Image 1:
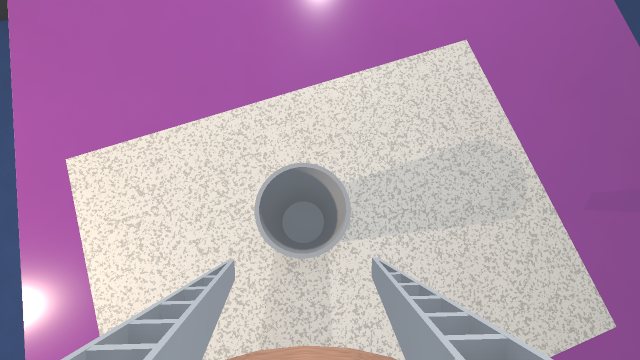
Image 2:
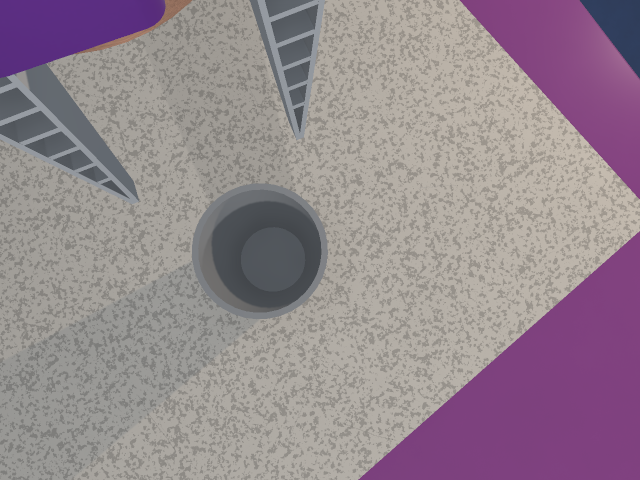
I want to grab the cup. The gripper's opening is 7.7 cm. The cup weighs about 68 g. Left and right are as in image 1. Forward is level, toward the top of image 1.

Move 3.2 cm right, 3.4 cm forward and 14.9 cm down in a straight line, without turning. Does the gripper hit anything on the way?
Yes.
